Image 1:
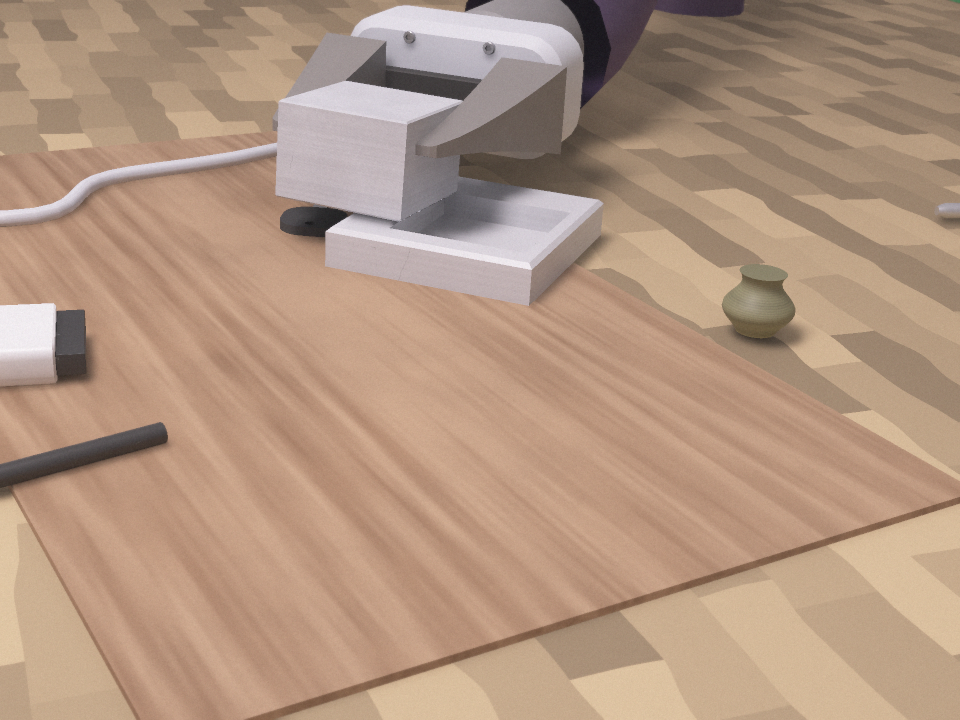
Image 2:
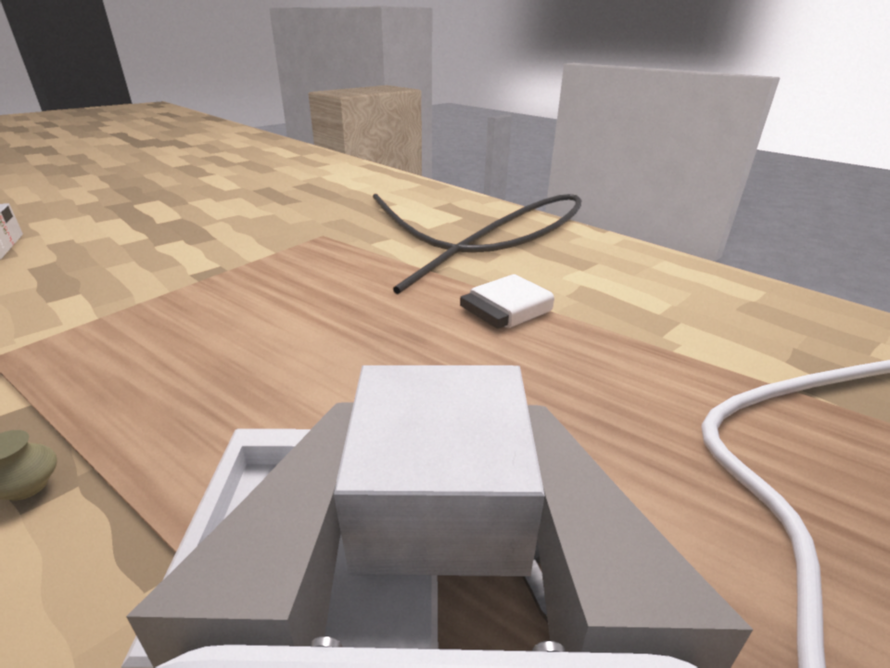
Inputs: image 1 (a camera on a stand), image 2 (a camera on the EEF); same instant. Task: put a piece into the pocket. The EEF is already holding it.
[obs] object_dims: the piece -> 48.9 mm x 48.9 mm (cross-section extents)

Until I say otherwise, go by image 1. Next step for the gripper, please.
Swing the piece's back end 2.1° closer to the camera, pivoting on its leading end. Shift the piece 41.1 mm right and 18.2 mm closer to the camera. Then slide it straight in.
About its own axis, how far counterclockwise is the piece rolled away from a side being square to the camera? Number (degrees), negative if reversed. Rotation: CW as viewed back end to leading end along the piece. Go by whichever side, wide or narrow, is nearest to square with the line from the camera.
-25.8
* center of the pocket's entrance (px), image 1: (482, 220)
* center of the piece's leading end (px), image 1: (368, 194)
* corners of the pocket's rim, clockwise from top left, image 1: (389, 228), (444, 191), (571, 212), (525, 252)
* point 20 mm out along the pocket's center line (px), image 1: (485, 165)
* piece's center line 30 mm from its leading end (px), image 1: (373, 112)
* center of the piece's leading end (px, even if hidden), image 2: (440, 501)
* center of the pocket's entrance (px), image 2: (296, 502)
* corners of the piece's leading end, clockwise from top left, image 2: (372, 444), (509, 444), (527, 575), (352, 573)
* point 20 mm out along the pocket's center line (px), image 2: (286, 455)
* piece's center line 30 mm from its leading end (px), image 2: (439, 431)
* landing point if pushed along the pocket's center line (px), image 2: (440, 504)
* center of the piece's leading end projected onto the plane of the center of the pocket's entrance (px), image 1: (368, 199)
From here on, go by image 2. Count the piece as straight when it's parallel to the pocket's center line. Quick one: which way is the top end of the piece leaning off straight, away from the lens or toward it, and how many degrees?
Toward the lens, 2.4°
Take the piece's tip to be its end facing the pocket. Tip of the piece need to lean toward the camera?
Yes
